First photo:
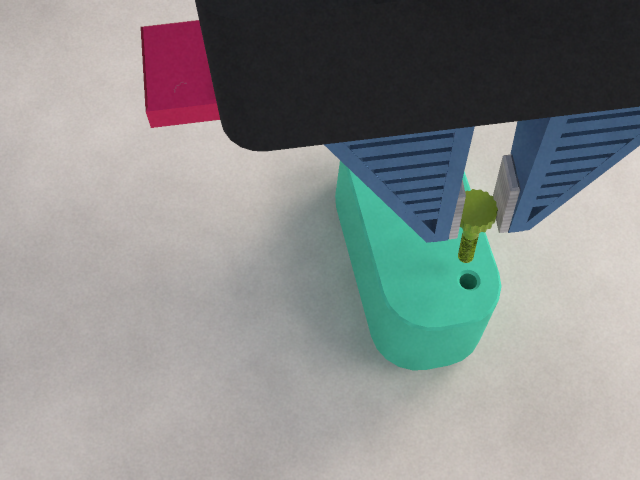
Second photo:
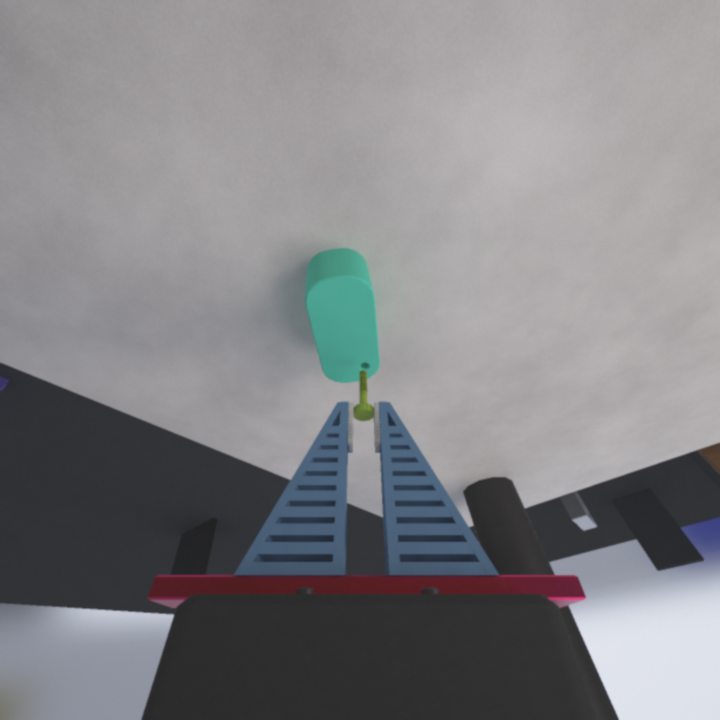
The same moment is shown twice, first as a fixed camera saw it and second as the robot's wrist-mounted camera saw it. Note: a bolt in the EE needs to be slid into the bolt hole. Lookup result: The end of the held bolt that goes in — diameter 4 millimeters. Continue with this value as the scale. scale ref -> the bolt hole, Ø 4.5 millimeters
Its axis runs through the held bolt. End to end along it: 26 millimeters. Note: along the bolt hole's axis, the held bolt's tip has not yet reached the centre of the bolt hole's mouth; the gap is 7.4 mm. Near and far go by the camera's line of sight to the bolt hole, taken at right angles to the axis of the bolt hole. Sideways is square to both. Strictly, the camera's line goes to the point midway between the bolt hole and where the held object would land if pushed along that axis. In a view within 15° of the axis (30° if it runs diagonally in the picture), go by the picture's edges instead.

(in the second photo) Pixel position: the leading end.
(363, 372)
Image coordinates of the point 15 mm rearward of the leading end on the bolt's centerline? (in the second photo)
(363, 396)
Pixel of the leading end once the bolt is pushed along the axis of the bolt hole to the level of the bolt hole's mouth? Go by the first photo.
(460, 269)
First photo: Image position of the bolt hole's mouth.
(468, 280)
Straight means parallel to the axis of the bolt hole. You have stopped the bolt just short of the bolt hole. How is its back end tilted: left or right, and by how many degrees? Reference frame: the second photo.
Left, 5°
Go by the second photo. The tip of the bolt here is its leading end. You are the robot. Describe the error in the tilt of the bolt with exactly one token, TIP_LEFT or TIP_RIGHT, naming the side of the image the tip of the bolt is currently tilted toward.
TIP_RIGHT
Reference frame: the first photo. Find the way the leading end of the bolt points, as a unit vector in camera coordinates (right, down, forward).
[0.03, 0.43, 0.90]
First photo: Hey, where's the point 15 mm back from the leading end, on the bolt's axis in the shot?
(471, 229)
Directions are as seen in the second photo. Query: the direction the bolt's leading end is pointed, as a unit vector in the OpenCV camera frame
[0.00, -0.72, 0.70]
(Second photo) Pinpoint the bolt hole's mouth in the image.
(364, 366)
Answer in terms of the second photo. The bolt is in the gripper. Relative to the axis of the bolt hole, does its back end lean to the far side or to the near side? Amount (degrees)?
2° to the far side
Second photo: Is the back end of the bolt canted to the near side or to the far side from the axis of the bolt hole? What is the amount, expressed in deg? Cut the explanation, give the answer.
2° to the far side
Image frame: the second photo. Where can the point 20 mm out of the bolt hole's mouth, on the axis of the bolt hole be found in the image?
(368, 395)
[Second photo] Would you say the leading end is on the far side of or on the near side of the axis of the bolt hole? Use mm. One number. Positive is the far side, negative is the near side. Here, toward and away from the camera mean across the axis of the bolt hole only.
-3.2
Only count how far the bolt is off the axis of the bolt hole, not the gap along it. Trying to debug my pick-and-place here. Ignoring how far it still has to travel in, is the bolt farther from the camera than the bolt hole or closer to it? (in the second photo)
Closer
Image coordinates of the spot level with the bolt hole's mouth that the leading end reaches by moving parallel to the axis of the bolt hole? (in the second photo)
(361, 362)
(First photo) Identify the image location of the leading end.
(465, 256)
